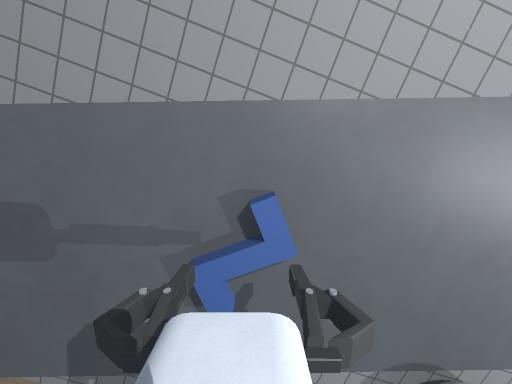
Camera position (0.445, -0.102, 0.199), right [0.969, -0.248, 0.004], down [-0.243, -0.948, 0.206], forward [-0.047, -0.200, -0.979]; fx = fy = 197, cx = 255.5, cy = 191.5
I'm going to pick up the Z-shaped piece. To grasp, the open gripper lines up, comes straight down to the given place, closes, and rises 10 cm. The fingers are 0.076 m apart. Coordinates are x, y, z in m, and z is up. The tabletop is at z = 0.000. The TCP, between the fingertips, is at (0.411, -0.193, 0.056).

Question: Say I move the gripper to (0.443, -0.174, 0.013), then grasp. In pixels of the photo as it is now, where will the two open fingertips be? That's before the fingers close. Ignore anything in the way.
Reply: (233, 222) and (309, 222)

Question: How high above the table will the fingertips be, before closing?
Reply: 0.013 m

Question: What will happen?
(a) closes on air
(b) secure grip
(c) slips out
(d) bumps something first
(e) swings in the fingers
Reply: b

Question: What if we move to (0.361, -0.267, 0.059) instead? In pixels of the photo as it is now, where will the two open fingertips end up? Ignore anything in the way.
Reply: (166, 359) and (252, 359)

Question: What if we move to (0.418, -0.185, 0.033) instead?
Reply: (208, 247) and (290, 247)
